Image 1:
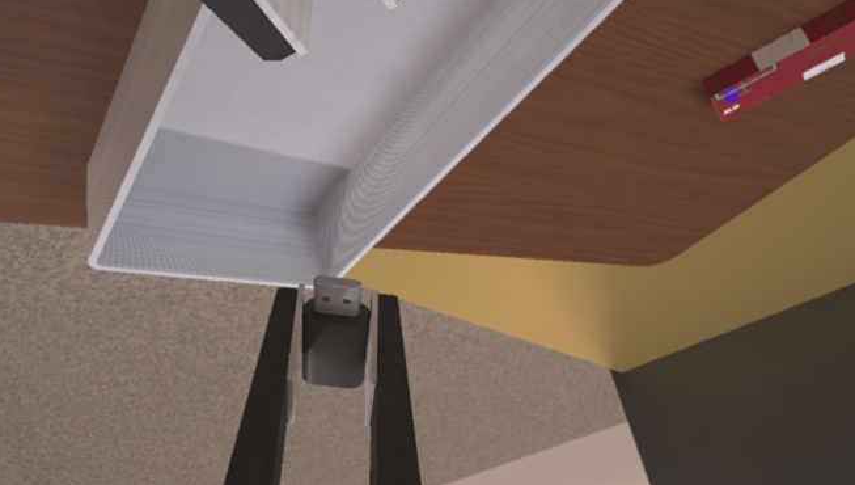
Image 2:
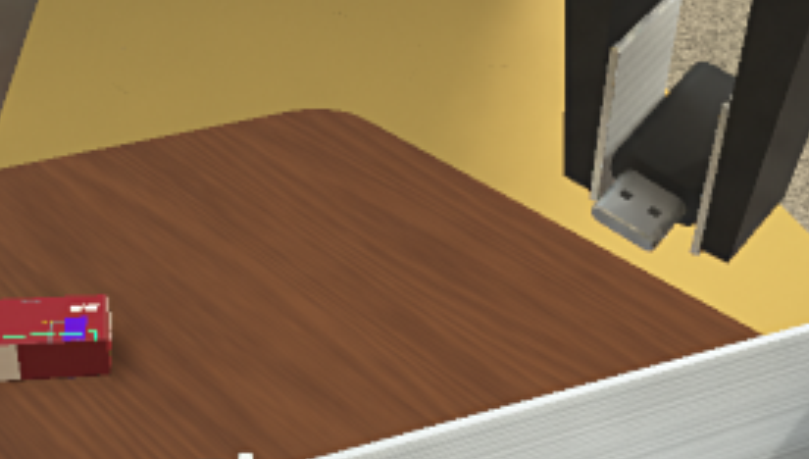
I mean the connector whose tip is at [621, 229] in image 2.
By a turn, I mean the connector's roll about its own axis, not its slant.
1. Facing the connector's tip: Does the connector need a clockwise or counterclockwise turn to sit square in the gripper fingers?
counterclockwise
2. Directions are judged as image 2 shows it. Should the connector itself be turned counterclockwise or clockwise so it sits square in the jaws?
counterclockwise
